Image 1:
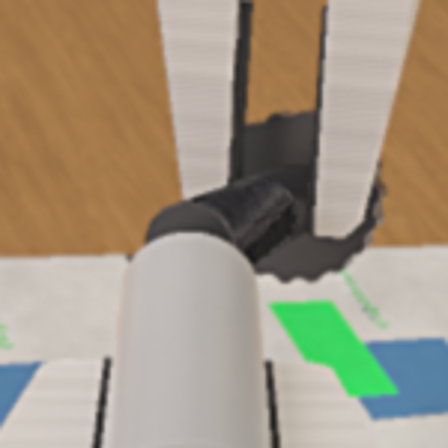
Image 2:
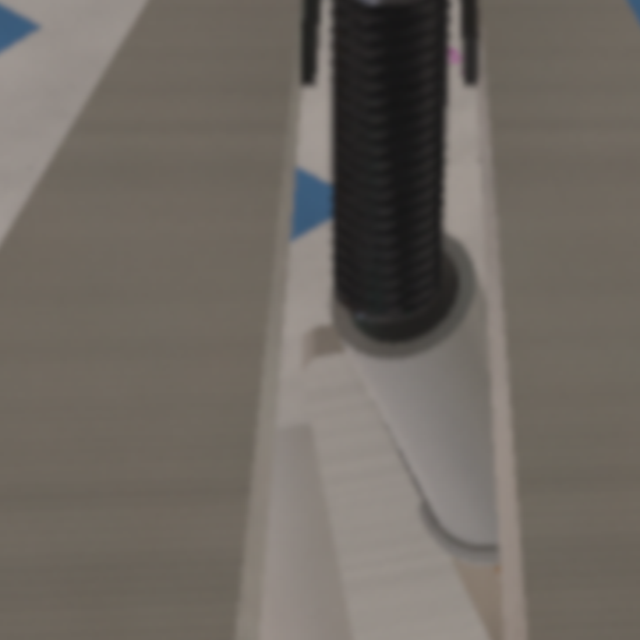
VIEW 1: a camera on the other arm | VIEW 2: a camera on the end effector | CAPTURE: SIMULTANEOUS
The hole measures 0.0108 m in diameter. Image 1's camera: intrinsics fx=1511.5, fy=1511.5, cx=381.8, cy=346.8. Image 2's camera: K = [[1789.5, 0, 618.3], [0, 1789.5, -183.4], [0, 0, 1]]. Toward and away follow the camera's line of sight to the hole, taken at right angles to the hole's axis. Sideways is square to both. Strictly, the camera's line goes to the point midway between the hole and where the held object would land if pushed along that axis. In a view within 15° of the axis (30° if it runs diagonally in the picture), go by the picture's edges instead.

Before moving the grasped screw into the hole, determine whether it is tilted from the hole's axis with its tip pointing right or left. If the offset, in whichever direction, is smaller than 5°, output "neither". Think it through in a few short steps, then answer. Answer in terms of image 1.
Tip at (189, 249)
50 mm back along its center line: (285, 202)
If it were straight, that would be at (192, 93)
The difference has a component of 95.4 px right
At about 7.57 px/mm, that's 95.4 / 7.57 = 12.6 mm
Its rear end leans asin(12.6 / 50) = 15° that way, so its tip points left
Answer: left
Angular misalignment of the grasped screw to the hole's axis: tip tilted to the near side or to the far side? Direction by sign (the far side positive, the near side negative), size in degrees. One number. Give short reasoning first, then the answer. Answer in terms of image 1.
Tip at (189, 249)
50 mm back along its center line: (285, 202)
If it were straight, that would be at (192, 93)
The difference has a component of 96.8 px to the far side
At about 7.13 px/mm, that's 96.8 / 7.13 = 13.6 mm
Its rear end leans asin(13.6 / 50) = 16° that way, so its tip points to the near side
Answer: -16
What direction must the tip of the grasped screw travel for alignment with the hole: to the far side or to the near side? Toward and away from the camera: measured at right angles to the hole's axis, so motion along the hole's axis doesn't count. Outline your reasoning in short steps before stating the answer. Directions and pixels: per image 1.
Image 1: tip at (189, 249), hole at (189, 296)
Image 2: tip at (387, 285), hole at (402, 290)
Let g be the gap along the axis, d the offset away from image 1's camera, and s the offset to the right in image 1
s ≈ -0.2 mm
In image 1 it looks 4.8 mm out along the axis: 0.44 g - 0.9 d = 4.8
In image 2 it looks 1.1 mm out along the axis: 0.56 g + 0.78 d - 0.28 s = 1.1
Solving: g = 5.5 mm, d = -2.6 mm
Answer: far side
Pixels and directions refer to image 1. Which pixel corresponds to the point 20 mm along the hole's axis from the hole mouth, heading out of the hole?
(191, 217)
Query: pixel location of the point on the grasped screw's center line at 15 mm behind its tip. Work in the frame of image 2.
(389, 150)
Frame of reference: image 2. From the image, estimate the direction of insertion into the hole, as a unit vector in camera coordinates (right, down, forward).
[0.16, 0.70, 0.70]
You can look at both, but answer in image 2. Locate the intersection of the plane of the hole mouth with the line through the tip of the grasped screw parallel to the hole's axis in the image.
(402, 316)
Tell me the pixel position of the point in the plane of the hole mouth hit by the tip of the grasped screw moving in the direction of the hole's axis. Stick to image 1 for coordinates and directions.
(188, 272)
